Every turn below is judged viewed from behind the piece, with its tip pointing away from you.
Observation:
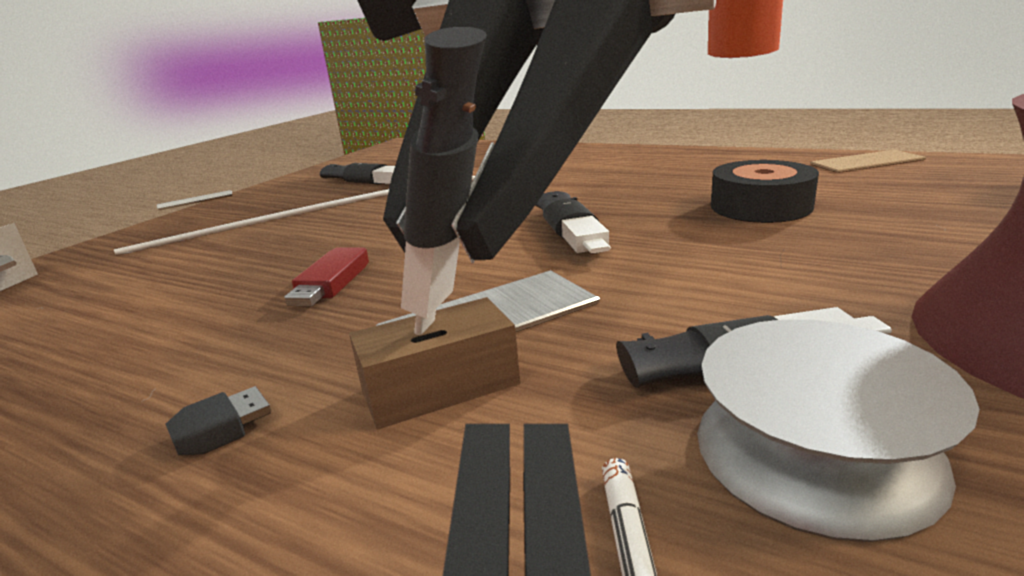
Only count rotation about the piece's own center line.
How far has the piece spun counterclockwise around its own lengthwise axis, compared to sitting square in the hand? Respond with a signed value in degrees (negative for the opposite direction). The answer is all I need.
0.0

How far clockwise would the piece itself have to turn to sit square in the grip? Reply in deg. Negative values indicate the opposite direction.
0.0
